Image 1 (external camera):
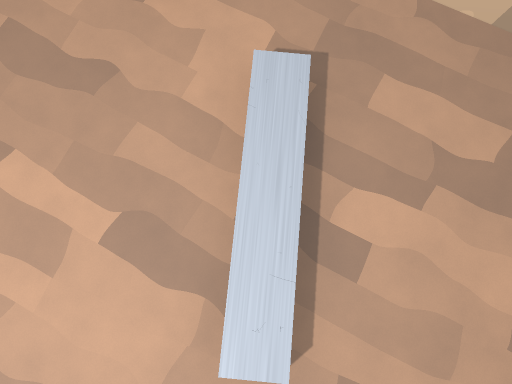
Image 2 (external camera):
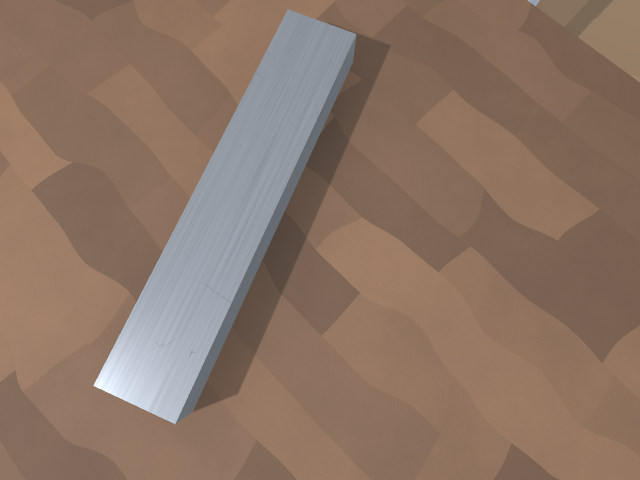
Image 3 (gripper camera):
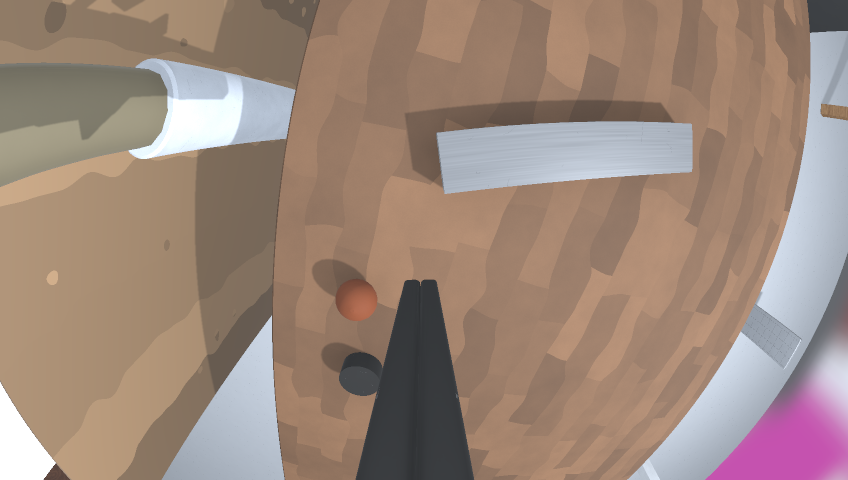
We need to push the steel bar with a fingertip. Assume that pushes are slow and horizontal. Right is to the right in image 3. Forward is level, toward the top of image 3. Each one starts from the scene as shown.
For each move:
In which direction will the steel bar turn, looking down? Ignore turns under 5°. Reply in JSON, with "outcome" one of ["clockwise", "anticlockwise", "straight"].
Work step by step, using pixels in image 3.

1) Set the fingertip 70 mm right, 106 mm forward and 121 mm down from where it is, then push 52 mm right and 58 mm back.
Center of mass: (582, 149)
Path: (523, 69) to (586, 154)
Looking along the push, its line passes 1 mm left of the center of mass.
That leaves almost no lever to turn it.
Answer: {"outcome": "straight"}

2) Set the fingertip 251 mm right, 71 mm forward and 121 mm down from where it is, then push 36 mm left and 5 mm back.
Center of mass: (582, 149)
Path: (702, 145) to (676, 145)
Looking along the push, its line passes 1 mm right of the center of mass.
That leaves almost no lever to turn it.
Answer: {"outcome": "straight"}

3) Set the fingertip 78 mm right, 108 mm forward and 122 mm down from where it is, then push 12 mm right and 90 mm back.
Center of mass: (582, 149)
Path: (534, 68) to (545, 191)
Looking along the push, its line passes 31 mm right of the center of mass.
Pushing on the right turns it counterclockwise.
Answer: {"outcome": "anticlockwise"}
